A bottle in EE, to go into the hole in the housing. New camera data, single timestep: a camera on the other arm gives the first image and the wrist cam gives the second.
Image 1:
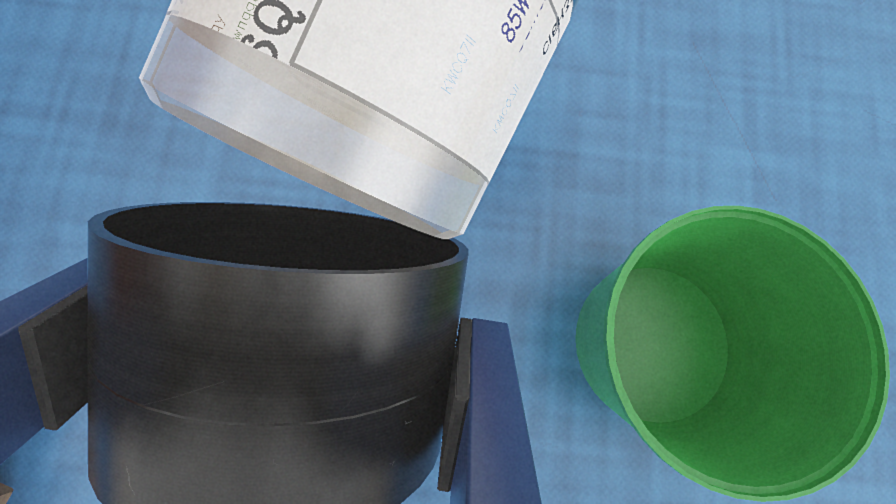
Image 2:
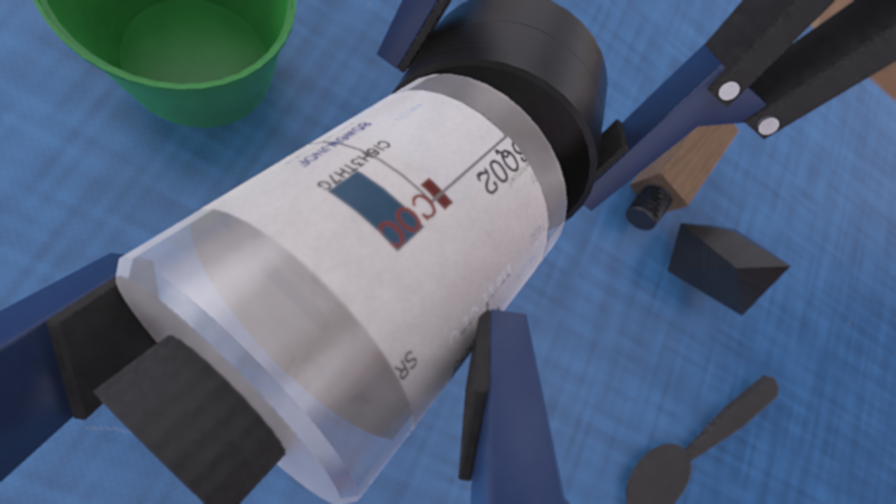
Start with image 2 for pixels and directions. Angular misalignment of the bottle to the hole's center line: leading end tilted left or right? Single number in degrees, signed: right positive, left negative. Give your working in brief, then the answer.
Leading end at [470, 176]
50 mm back along its center line: [334, 299]
If it were straight, that would be at [407, 341]
The difference has a component of 83.7 px left
At about 5.06 px/mm, that's 83.7 / 5.06 = 16.5 mm
Its back end leans asin(16.5 / 50) = 19° that way, so its leading end points right
Answer: 19

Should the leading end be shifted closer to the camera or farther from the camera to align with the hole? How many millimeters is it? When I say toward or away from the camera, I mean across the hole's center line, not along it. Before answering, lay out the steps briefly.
Image 2: leading end at [470, 176], hole at [482, 163]
Image 1: leading end at [315, 173], hole at [301, 228]
Let g be the gap along the axis, d the offset away from image 2's camera, and s the offset to the right in image 2
s ≈ -1.6 mm
In image 2 it looks 4.2 mm out along the axis: 0.66 g + 0.75 d + 0.01 s = 4.2
In image 1 it looks 9.7 mm out along the axis: 0.98 g + 0.17 d = 9.7
Solving: g = 10.5 mm, d = -3.6 mm
Answer: farther, 3.6 mm
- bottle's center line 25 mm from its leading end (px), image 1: [377, 40]
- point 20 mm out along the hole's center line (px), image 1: [310, 117]
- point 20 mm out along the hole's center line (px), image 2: [463, 212]
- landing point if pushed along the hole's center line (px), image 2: [480, 152]
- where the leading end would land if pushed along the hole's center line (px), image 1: [310, 232]
